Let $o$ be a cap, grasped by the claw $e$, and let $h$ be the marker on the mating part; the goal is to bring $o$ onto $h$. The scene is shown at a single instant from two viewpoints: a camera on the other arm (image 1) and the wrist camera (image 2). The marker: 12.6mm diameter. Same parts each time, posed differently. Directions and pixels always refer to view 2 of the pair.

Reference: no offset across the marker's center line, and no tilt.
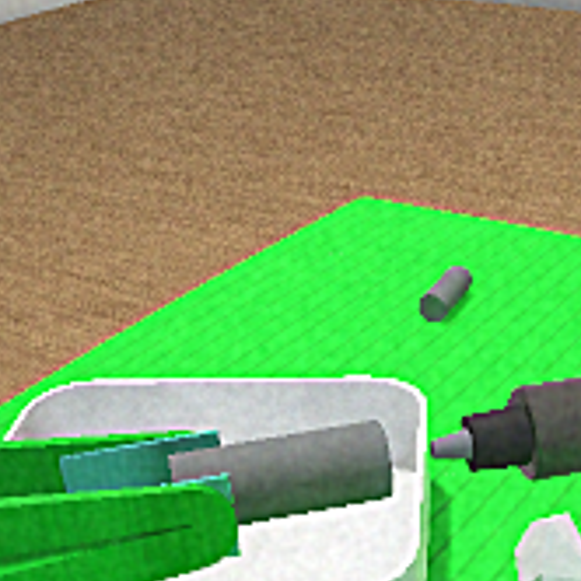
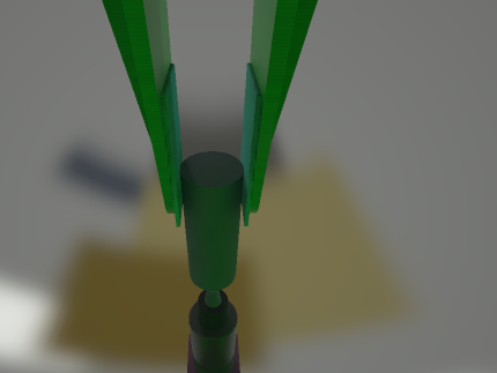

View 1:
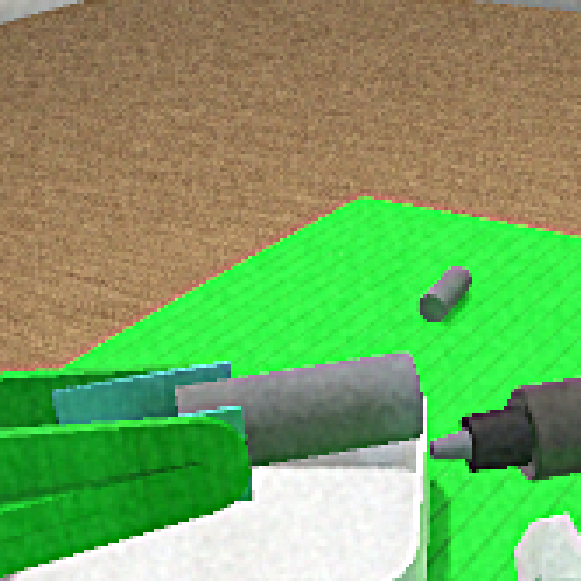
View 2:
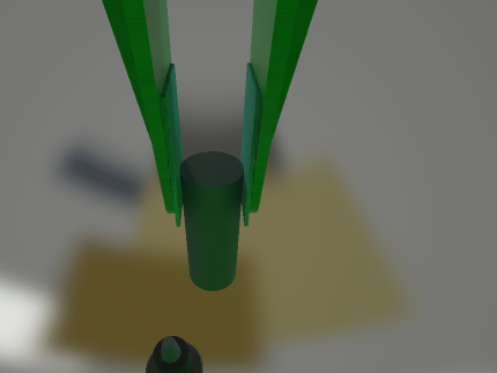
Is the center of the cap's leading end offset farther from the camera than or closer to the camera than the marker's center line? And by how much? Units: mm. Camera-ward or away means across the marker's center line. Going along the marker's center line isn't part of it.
farther, 19 mm

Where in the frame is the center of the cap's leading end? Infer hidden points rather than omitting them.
(212, 271)

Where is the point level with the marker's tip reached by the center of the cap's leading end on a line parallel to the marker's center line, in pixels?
(212, 283)

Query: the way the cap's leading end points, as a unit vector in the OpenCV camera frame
[0.01, 0.73, 0.69]

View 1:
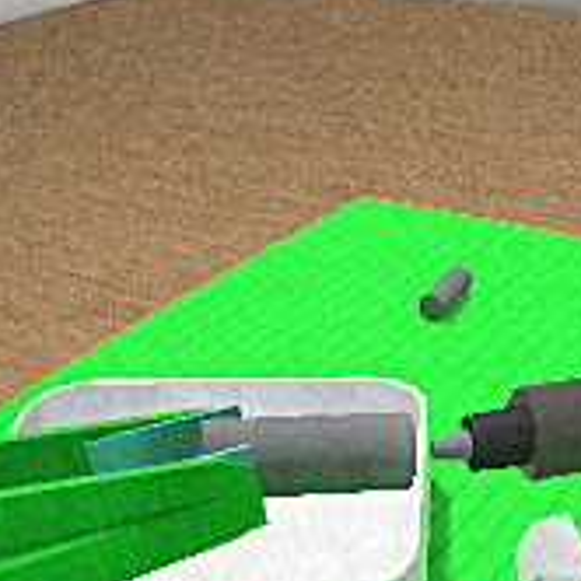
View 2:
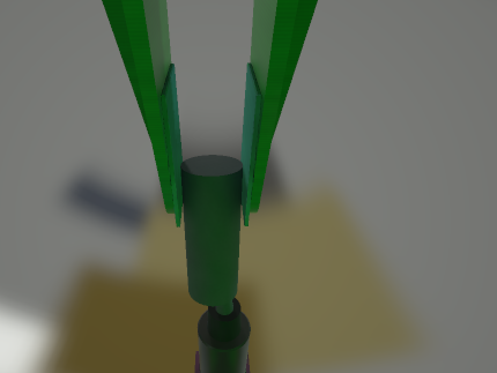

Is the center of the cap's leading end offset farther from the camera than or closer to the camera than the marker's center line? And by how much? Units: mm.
closer, 2 mm

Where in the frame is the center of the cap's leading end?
(212, 288)

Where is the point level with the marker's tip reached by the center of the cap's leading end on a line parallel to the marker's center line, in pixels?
(213, 297)

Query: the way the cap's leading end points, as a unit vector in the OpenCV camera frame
[0.01, 0.86, 0.50]

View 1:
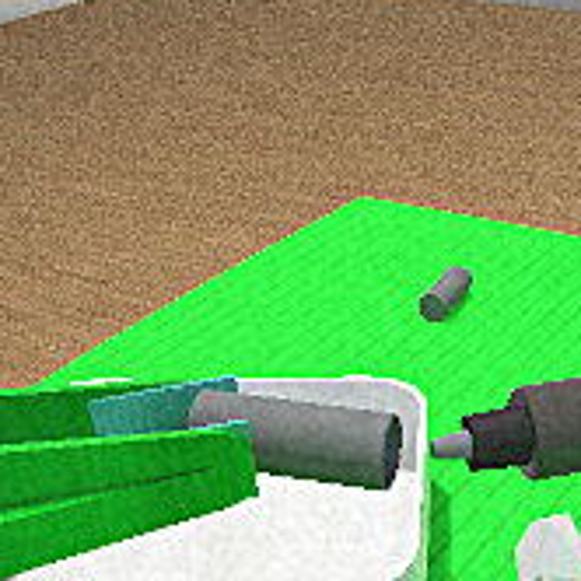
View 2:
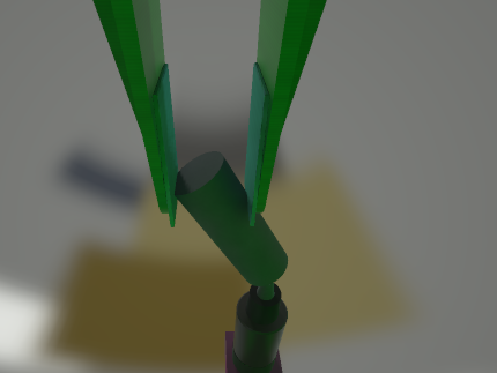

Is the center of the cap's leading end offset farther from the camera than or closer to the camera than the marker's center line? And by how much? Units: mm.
closer, 1 mm

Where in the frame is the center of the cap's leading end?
(265, 265)

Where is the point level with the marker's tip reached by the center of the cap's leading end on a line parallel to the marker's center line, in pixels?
(262, 280)

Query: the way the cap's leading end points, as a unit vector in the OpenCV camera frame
[0.51, 0.64, 0.57]

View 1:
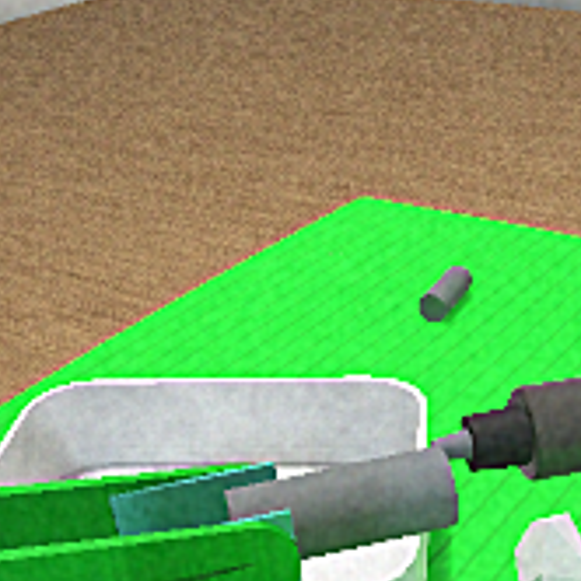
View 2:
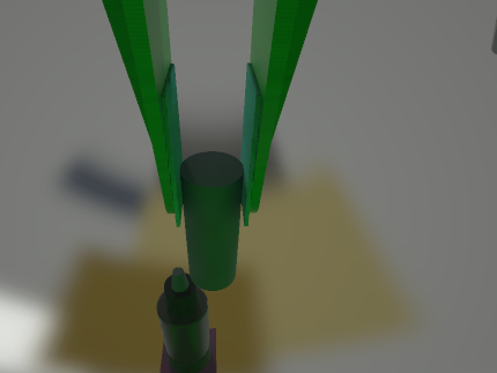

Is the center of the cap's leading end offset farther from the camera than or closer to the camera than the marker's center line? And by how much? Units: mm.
closer, 2 mm

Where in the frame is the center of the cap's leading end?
(212, 271)

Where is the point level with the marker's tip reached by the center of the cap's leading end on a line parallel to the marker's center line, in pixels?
(212, 272)

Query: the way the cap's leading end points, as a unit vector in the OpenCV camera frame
[0.01, 0.73, 0.69]
